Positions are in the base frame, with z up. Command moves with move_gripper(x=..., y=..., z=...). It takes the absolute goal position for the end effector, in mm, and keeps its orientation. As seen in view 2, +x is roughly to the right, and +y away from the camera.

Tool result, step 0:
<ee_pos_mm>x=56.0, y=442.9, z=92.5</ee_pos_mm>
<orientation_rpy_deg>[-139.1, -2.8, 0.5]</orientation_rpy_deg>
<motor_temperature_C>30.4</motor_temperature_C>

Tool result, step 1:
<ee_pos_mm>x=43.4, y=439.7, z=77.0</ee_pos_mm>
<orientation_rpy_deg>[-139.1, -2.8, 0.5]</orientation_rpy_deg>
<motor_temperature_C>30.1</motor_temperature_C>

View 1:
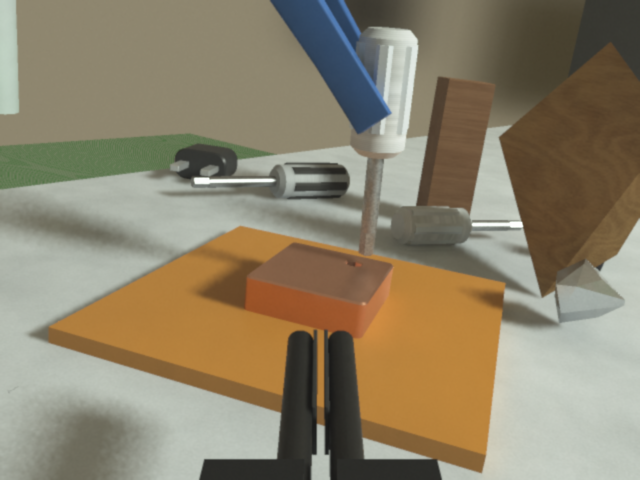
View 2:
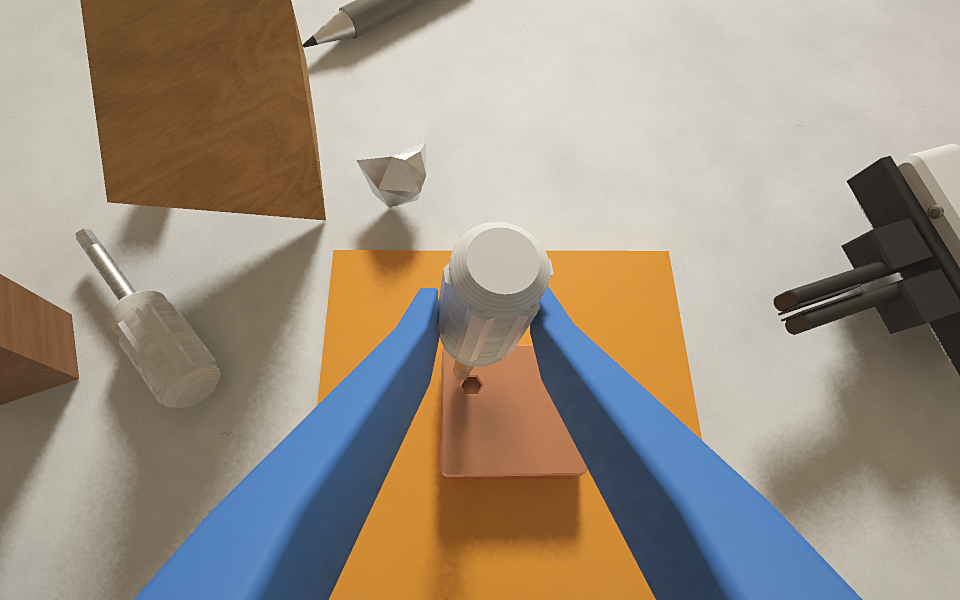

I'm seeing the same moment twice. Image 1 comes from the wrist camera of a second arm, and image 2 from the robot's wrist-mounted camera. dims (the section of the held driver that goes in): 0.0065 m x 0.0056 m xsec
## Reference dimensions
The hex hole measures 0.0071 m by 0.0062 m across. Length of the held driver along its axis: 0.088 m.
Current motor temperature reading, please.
30.1 C
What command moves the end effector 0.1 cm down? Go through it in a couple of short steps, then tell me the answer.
Now at x=43.4, y=439.7, z=77.0
Move by x=0.0, y=0.0, z=-1.0
x: 43.4 + 0.0 = 43.4
y: 439.7 + 0.0 = 439.7
z: 77.0 - 1.0 = 76.0
Answer: move_gripper(x=43.4, y=439.7, z=76.0)
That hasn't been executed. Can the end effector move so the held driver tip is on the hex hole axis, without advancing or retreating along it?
move_gripper(x=46.9, y=436.0, z=77.0)
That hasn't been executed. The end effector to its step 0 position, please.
move_gripper(x=56.0, y=442.9, z=92.5)
